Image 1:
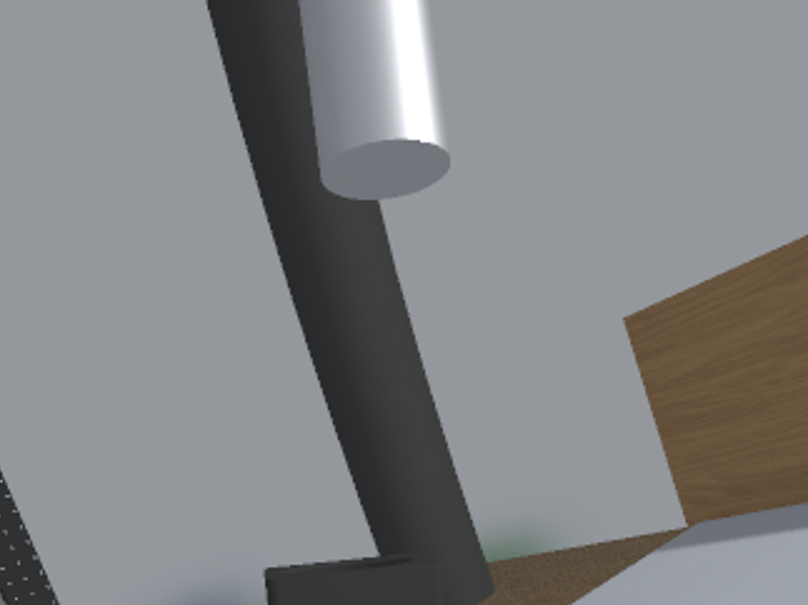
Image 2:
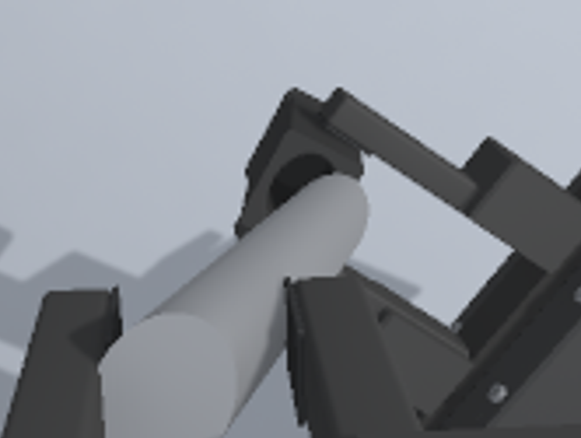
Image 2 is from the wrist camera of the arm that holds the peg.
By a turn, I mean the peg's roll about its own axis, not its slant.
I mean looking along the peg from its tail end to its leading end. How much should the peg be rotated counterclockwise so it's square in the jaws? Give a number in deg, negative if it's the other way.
33

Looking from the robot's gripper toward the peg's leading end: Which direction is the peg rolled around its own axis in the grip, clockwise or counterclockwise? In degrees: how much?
Clockwise, 33°

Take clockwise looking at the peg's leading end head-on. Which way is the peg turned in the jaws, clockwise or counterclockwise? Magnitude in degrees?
Counterclockwise, 33°

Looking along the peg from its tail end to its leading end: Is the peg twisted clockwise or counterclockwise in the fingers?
Clockwise
